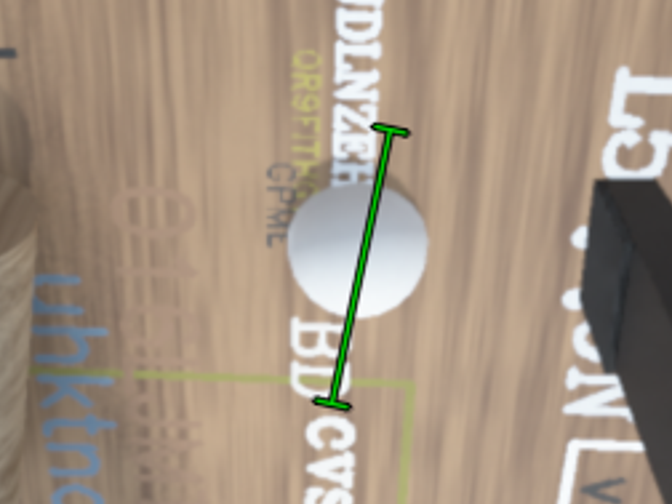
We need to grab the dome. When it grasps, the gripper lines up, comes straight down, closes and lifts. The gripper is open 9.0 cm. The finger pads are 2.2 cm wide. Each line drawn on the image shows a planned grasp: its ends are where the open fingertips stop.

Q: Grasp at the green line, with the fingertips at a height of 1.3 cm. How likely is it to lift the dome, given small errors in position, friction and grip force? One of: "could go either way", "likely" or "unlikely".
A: unlikely
